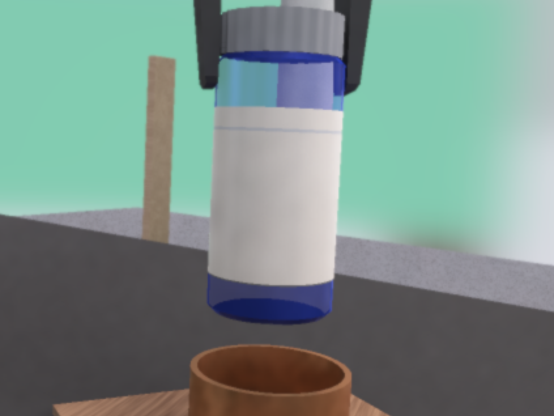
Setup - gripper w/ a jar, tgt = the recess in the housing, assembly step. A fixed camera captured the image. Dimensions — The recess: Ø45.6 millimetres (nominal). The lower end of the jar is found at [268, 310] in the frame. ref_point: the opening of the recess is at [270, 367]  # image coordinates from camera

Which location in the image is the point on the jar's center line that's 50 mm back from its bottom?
[276, 148]
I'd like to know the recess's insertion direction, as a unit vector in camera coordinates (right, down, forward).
[-0.04, 0.99, 0.10]
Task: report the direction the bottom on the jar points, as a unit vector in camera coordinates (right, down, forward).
[-0.04, 0.99, 0.10]
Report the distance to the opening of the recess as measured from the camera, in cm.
23.5 cm
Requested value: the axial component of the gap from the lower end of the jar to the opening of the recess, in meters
0.0179 m
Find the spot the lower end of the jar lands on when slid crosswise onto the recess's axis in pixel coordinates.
[273, 311]
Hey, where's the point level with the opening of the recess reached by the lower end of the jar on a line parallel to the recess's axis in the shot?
[265, 366]
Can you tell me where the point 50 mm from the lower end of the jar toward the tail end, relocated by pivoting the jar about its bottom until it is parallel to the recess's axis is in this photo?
[277, 148]
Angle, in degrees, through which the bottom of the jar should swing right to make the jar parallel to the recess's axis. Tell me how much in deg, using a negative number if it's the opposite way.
-0.4
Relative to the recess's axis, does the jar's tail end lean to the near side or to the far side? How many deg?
far side, 0.1°
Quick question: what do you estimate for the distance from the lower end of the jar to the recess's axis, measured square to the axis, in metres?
0.0016 m
